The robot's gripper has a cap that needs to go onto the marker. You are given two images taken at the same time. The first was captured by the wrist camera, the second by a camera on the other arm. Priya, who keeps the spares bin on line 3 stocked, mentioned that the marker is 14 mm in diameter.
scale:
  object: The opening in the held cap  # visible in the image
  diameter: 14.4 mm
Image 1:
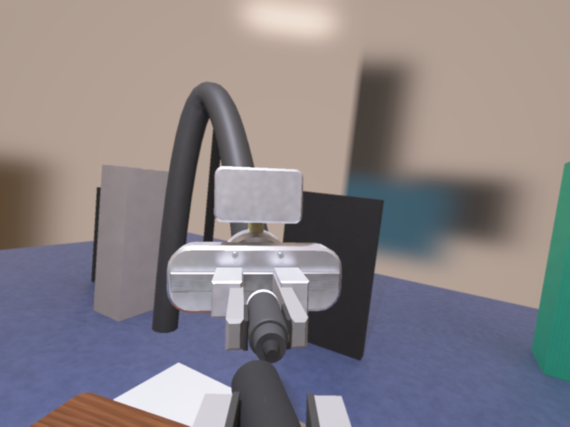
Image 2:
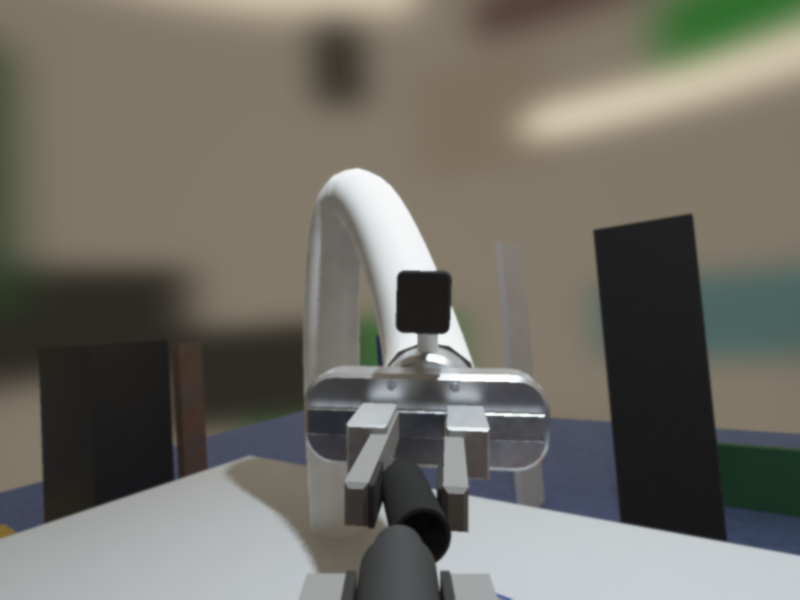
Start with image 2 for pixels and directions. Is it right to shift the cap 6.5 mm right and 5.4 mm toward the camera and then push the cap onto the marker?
No. That move goes the wrong way. Swing the cap's rear end 8° right, pivoting on its leading end. Move the cap 6.5 mm left and 5.4 mm toward the camera. Then guide it straight on.
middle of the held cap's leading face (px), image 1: [255, 383]
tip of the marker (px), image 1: [272, 355]
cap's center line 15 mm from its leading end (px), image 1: [263, 410]
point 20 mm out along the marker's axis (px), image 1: [277, 385]
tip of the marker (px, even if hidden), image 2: [398, 537]
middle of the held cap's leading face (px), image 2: [422, 537]
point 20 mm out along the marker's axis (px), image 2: [398, 503]
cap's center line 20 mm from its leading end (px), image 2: [410, 506]
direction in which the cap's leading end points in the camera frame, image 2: [0.13, -0.02, -0.99]
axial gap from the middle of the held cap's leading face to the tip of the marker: 9.7 mm
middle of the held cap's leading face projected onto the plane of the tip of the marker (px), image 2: [424, 557]
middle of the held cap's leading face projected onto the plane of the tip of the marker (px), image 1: [254, 368]
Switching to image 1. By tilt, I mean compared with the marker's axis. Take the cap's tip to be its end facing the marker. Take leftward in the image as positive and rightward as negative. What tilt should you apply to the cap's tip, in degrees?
-7°
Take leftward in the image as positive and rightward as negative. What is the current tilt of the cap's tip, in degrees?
7°
